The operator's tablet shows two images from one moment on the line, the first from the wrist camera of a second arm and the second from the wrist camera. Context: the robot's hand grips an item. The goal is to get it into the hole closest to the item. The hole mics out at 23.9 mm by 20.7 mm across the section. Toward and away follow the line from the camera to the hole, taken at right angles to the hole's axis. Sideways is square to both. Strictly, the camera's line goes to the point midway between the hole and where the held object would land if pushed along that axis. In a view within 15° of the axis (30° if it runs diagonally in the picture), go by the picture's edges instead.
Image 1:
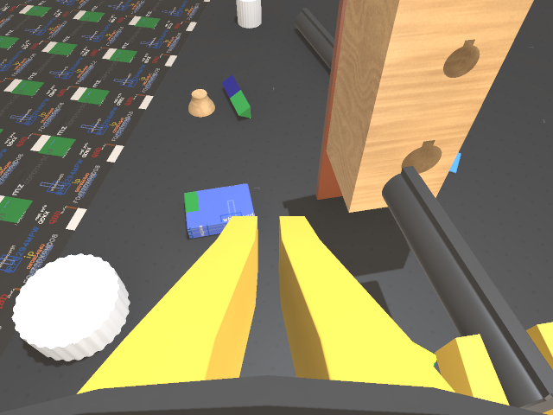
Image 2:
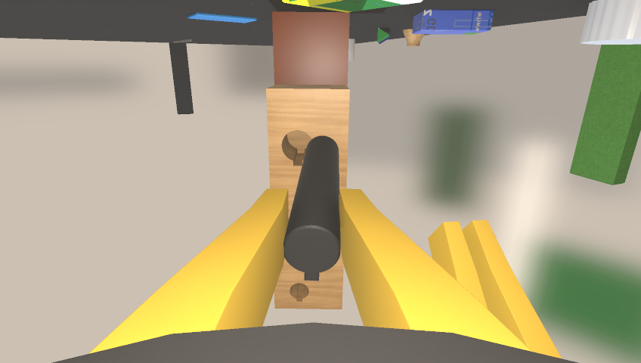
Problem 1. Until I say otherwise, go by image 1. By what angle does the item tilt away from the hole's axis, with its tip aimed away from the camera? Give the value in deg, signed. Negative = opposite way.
4

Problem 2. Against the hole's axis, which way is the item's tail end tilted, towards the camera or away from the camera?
towards

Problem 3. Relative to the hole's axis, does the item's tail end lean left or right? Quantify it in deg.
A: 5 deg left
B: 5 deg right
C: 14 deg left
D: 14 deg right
B

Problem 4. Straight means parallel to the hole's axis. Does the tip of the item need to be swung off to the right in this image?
Yes.

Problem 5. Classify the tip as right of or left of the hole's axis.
left

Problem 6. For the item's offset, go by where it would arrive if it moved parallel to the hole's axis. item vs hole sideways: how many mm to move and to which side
14.0 mm, right

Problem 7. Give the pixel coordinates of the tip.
[401, 186]

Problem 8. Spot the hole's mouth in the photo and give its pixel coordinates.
[421, 160]

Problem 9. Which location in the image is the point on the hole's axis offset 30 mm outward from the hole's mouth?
[447, 207]

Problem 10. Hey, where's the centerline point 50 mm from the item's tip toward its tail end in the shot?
[453, 271]

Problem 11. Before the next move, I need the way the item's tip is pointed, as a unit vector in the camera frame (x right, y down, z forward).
[-0.21, -0.71, 0.67]

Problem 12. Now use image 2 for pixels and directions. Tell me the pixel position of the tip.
[322, 151]

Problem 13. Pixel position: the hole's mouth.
[297, 146]

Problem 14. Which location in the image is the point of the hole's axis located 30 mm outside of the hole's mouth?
[293, 157]

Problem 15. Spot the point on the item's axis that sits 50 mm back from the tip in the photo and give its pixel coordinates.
[318, 185]

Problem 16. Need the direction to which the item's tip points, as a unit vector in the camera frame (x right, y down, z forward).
[0.04, -0.41, 0.91]

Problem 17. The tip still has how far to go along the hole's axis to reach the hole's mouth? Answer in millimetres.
14.2 mm

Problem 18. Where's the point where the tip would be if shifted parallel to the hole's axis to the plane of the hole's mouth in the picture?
[322, 145]

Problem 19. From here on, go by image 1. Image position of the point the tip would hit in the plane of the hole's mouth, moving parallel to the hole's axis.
[390, 165]

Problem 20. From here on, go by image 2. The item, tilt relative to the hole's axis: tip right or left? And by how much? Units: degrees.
right, 2 deg
